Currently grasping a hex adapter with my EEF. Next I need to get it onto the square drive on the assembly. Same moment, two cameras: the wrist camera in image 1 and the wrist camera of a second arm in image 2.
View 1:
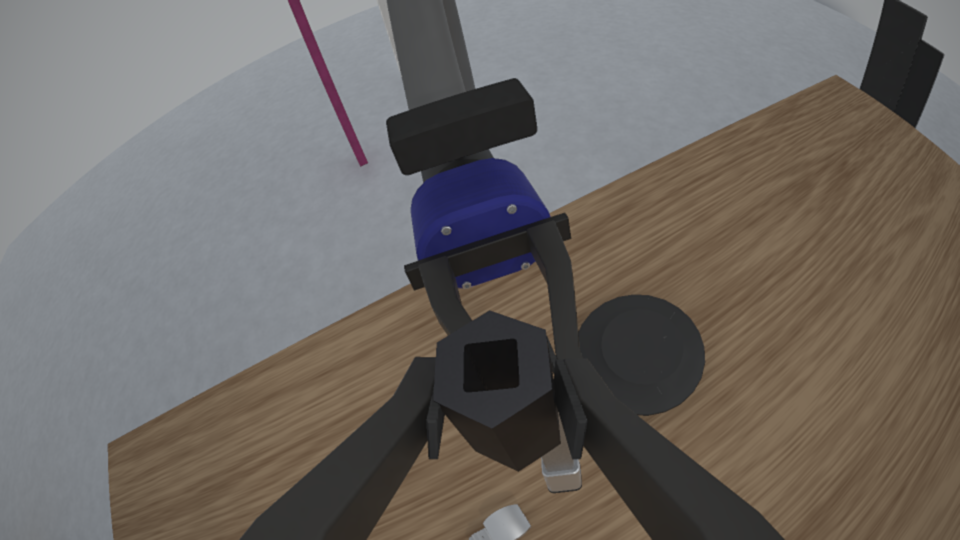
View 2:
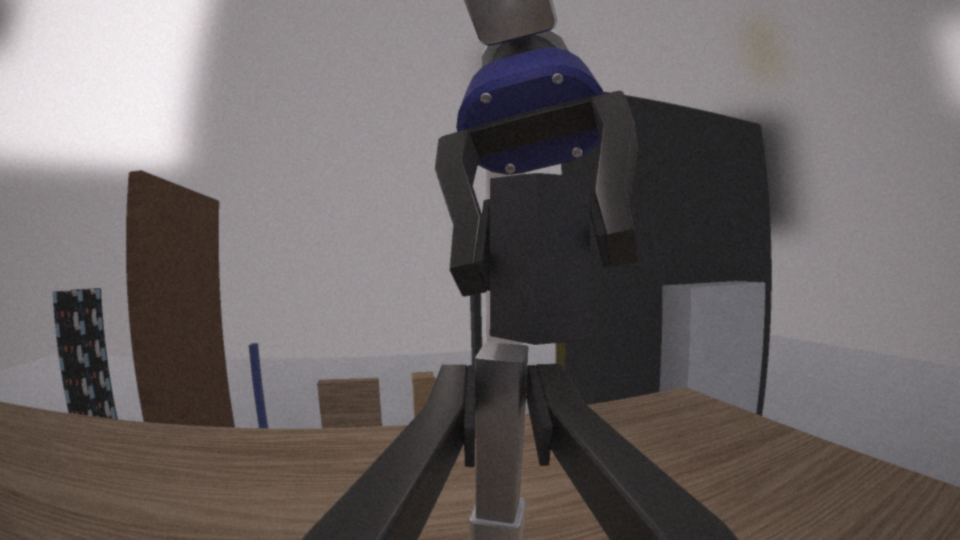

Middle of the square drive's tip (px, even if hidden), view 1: (544, 397)
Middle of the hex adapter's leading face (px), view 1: (516, 425)
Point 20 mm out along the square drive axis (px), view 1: (535, 365)
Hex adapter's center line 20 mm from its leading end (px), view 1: (506, 402)
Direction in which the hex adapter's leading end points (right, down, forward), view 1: [0.21, 0.63, 0.75]
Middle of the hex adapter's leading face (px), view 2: (540, 332)
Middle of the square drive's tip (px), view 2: (502, 351)
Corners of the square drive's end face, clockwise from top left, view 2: (485, 341), (528, 345), (522, 362), (474, 358)
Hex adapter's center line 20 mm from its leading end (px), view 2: (541, 264)
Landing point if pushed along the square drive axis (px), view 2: (540, 340)
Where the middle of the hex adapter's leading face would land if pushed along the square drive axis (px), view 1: (518, 428)
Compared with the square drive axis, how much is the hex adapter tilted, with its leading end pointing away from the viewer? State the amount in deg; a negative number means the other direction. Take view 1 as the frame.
7
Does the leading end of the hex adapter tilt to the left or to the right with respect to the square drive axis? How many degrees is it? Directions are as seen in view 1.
0°
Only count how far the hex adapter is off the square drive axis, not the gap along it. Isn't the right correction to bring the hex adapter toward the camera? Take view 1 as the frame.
No
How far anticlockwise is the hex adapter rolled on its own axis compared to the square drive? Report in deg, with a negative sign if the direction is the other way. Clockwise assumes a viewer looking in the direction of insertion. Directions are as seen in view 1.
0
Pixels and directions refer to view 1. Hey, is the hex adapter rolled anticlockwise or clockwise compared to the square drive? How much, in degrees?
0°
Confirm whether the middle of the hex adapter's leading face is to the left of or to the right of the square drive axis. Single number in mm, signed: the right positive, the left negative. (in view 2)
10.5
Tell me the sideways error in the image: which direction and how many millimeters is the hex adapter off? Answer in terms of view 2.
Right, 10.5 mm
